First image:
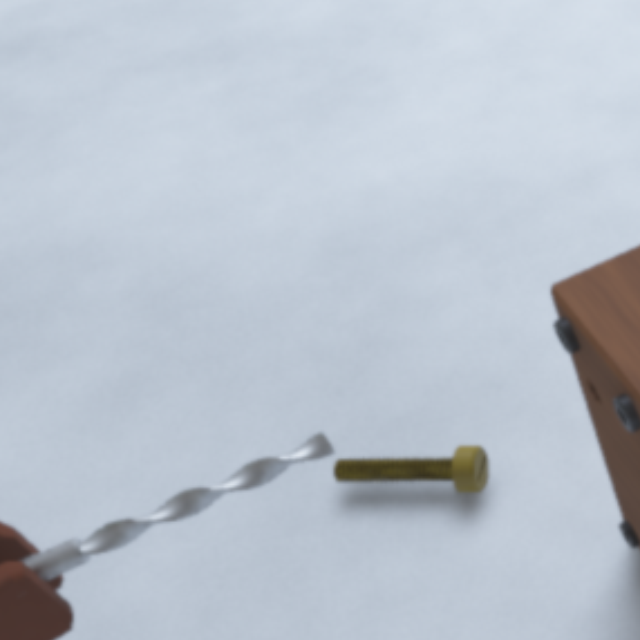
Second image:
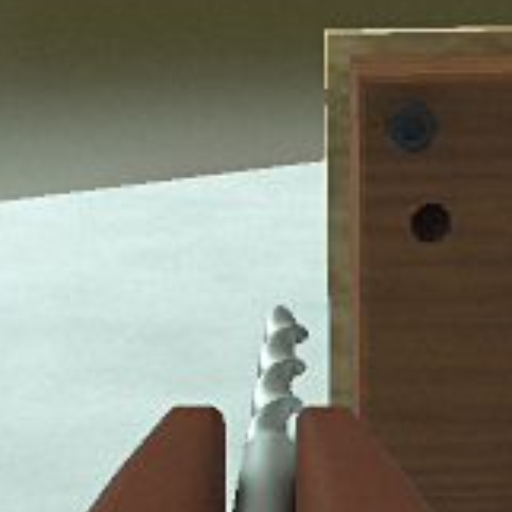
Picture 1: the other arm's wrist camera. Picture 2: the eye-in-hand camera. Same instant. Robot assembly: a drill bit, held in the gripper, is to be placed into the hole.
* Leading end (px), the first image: (329, 442)
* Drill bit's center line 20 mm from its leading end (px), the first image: (191, 501)
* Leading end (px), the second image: (287, 324)
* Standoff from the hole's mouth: 36.8 mm
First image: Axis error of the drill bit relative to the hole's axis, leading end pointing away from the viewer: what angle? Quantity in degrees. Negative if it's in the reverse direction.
-2
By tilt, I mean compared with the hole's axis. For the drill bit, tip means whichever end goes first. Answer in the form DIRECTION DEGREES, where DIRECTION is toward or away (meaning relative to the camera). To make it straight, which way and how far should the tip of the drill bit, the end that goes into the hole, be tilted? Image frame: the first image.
away 2
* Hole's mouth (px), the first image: (593, 391)
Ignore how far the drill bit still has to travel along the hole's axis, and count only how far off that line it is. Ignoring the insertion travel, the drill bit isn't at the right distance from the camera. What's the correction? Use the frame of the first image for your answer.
Bring it closer to the camera.
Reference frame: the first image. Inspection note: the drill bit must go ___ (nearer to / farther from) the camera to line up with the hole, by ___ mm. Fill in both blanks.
Nearer to, 12.5 mm
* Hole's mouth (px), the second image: (431, 223)
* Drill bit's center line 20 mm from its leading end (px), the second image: (279, 392)
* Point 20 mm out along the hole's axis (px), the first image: (473, 452)
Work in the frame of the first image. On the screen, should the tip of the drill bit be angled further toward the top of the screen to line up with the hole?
Yes
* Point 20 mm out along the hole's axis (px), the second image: (451, 264)
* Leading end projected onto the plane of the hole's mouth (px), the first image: (549, 338)
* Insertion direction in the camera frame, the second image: [0.00, -0.22, 0.98]
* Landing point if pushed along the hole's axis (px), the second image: (281, 236)
